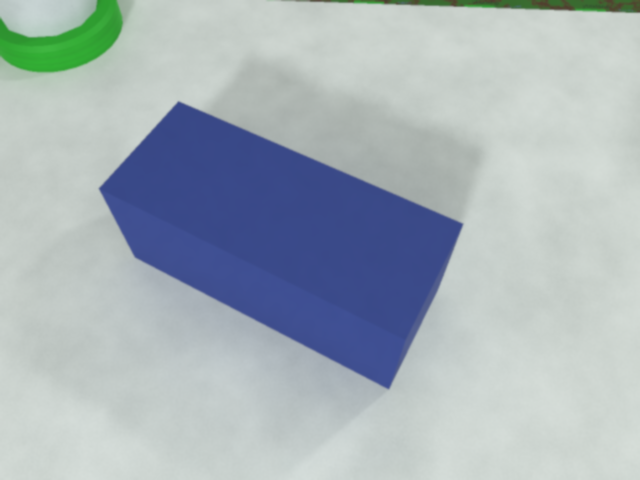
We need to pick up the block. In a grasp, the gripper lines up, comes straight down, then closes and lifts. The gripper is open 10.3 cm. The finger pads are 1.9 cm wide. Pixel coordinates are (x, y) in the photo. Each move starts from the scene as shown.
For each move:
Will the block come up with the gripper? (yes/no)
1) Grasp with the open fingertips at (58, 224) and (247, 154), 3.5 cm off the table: no
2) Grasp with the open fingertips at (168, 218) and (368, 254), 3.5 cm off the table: no
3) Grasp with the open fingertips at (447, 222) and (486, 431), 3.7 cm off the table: no
